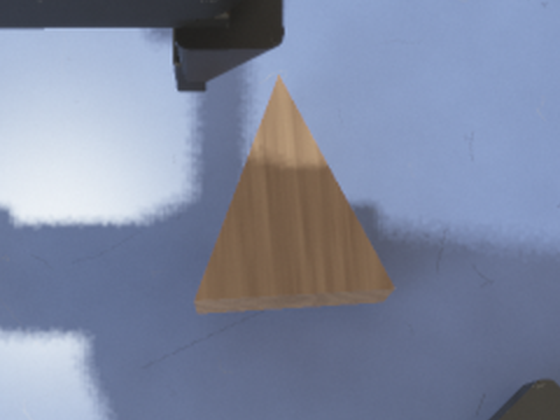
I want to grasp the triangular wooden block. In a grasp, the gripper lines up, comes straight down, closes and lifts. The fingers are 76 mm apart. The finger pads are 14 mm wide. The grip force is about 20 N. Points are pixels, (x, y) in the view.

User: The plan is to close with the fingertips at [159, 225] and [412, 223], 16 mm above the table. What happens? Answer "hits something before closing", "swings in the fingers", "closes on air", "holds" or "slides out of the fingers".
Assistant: holds
